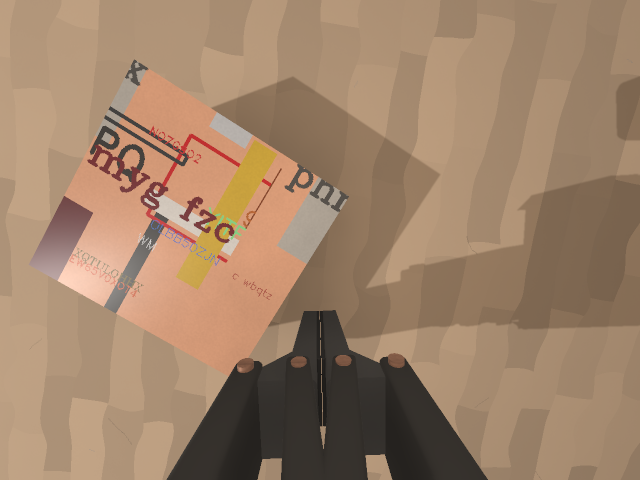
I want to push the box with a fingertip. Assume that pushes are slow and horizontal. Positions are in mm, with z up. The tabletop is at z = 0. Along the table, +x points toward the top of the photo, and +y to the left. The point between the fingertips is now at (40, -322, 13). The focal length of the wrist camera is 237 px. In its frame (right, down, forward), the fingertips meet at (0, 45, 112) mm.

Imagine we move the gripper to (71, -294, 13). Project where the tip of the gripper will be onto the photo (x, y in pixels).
(257, 270)

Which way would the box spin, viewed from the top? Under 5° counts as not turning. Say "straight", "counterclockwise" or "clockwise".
straight

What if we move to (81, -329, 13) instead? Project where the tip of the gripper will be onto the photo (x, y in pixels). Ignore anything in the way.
(334, 249)
